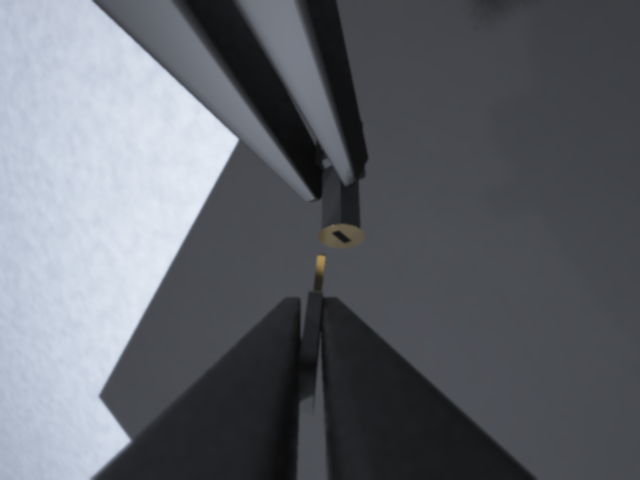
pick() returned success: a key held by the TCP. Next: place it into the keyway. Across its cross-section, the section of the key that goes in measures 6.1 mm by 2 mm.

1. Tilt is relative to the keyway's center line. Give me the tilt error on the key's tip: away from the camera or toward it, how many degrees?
Away from the camera, 19°
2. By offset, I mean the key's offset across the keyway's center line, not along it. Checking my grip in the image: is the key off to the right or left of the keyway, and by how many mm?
Left, 5 mm
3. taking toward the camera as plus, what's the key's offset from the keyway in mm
-7 mm
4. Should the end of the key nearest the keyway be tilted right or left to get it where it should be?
left
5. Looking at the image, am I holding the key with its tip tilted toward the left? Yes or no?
No
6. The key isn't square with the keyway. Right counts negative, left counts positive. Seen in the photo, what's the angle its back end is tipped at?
3°
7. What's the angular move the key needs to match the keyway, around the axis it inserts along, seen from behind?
36 degrees counterclockwise
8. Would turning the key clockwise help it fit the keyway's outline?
No.
